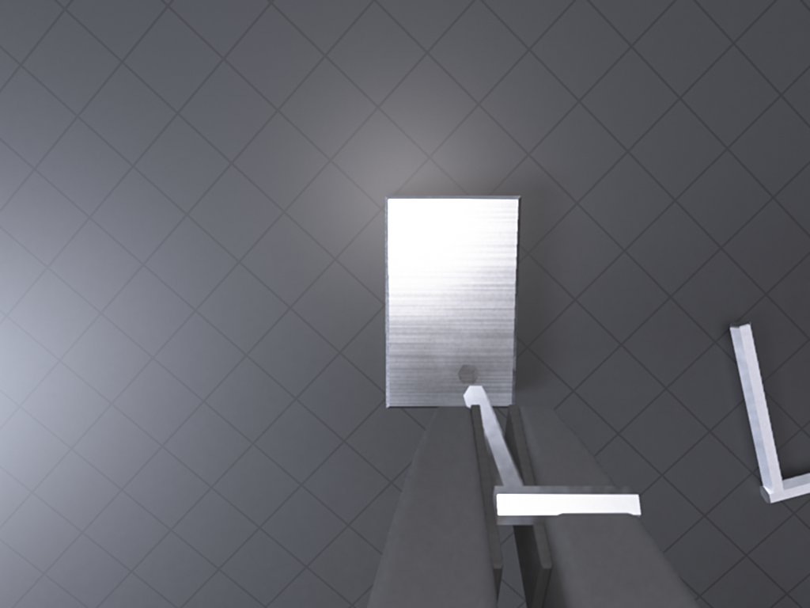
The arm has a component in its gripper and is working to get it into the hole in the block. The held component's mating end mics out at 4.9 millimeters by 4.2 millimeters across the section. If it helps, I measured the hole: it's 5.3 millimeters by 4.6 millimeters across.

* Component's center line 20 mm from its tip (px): (488, 432)
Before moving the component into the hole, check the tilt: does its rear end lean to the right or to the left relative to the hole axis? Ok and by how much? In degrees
0°
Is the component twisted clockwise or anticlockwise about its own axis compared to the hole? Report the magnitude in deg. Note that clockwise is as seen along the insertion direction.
0°
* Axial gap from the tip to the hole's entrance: 14.9 mm
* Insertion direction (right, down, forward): [0.00, -0.17, 0.98]
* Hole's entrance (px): (468, 374)
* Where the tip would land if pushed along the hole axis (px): (467, 374)
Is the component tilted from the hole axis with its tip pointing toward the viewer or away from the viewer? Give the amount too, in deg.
0°
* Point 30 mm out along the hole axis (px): (485, 422)
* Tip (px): (475, 395)
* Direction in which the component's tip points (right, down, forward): [0.00, -0.17, 0.98]
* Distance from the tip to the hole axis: 0.1 mm
